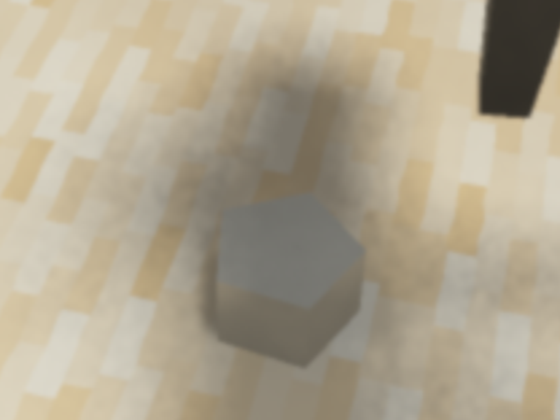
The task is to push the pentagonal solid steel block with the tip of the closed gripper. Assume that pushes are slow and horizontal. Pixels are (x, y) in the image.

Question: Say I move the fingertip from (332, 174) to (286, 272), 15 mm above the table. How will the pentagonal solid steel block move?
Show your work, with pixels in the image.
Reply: In the image, it goes mostly down.
The center of mass is at (283, 278).
The push's line passes through the center of mass.
Pushing down, through the center of mass, slides it with almost no turn.
Answer: It slides along with almost no turn.
